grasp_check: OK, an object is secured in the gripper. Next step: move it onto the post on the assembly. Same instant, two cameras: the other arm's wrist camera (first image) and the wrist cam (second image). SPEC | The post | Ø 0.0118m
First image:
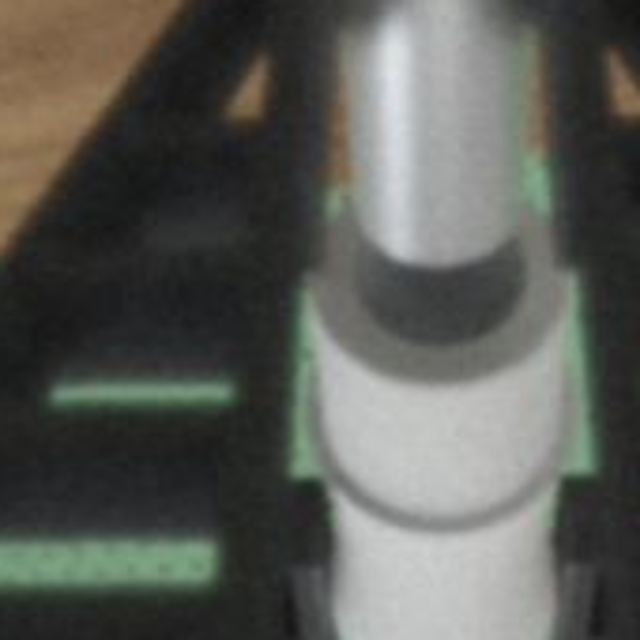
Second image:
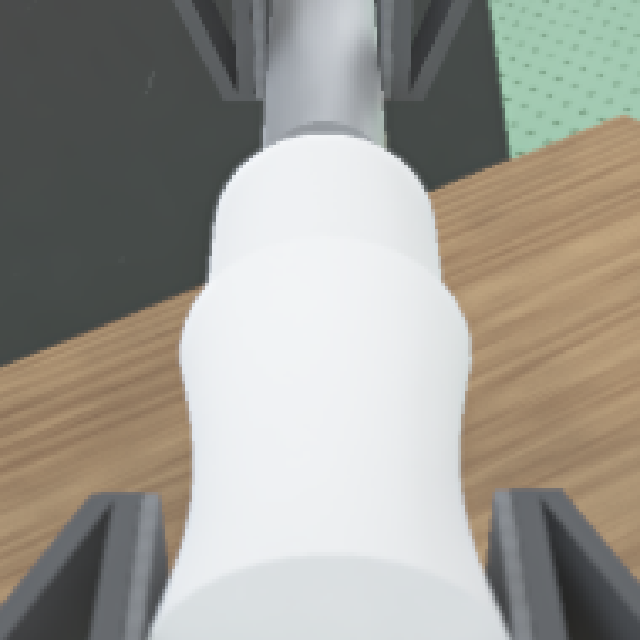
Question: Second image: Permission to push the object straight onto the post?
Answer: Yes. It's lined up and straight, so push it straight on.
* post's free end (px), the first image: (438, 192)
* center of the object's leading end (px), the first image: (439, 269)
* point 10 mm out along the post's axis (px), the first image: (439, 275)
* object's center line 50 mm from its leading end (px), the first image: (443, 570)
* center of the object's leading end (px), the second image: (324, 233)
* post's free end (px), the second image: (324, 180)
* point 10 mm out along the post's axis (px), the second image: (324, 238)
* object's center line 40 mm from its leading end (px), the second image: (327, 559)
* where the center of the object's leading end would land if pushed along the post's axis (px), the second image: (324, 180)
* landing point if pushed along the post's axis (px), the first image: (438, 192)
